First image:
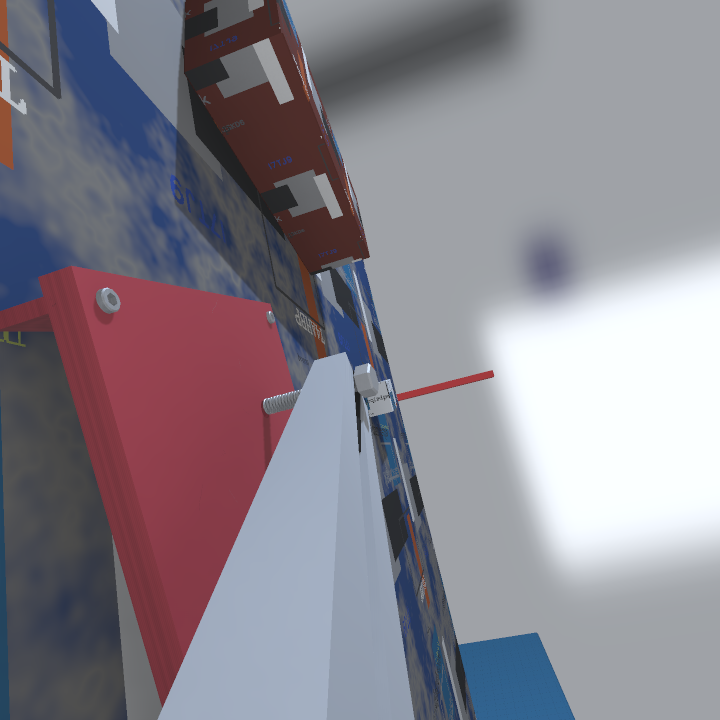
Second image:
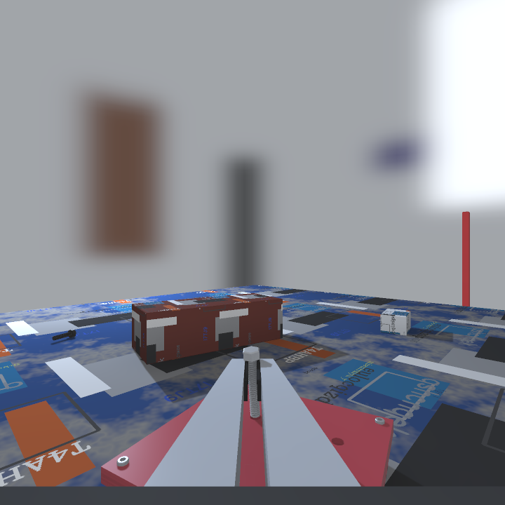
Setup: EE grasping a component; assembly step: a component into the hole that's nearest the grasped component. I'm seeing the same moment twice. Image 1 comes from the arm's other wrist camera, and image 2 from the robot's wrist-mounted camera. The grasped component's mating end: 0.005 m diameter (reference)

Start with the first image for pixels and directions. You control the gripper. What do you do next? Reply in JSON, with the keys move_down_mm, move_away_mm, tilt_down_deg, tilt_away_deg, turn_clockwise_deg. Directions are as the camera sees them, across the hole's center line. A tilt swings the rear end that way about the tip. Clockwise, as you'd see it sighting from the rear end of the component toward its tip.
{"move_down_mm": 0.7, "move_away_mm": -0.9, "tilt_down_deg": 0, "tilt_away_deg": 6, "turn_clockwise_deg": 0}
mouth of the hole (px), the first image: [265, 409]
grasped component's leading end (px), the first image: [267, 406]
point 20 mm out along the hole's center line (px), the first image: [328, 392]
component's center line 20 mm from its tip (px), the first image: [328, 390]
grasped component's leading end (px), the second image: [255, 414]
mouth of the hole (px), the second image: [255, 416]
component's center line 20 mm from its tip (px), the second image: [252, 376]
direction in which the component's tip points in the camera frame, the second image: [0.06, 0.99, 0.09]
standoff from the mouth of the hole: 0.4 mm
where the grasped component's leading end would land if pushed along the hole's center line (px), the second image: [255, 415]
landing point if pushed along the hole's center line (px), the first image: [265, 406]
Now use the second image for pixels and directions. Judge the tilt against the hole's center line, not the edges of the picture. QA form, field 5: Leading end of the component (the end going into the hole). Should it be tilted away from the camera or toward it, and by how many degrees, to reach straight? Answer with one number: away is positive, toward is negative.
-5°
